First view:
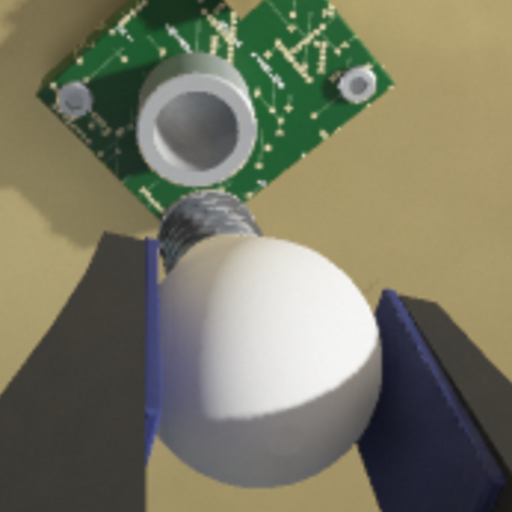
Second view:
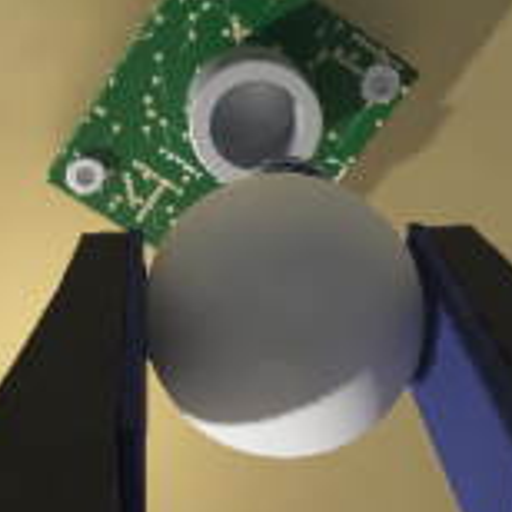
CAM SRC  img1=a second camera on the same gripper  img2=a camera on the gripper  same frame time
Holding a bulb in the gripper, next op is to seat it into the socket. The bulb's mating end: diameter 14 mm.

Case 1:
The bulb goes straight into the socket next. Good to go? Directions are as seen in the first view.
Not yet. Tilt the bulb's back end 8° left and 2° closer to the camera, pivoting on its leading end. Then slide it straight in.
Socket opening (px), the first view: [196, 132]
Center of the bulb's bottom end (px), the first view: [205, 232]
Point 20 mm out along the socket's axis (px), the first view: [199, 174]
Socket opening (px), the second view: [256, 125]
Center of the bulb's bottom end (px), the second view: [287, 208]
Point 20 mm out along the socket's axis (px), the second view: [269, 159]
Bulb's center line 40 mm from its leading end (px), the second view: [278, 360]
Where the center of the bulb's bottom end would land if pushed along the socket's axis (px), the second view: [255, 127]
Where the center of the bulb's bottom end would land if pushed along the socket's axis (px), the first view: [196, 131]
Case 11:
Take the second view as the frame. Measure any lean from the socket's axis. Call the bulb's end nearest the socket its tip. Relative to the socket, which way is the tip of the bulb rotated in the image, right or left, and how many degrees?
Right, 8 degrees
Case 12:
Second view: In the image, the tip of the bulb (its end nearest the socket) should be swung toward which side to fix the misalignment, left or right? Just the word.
left
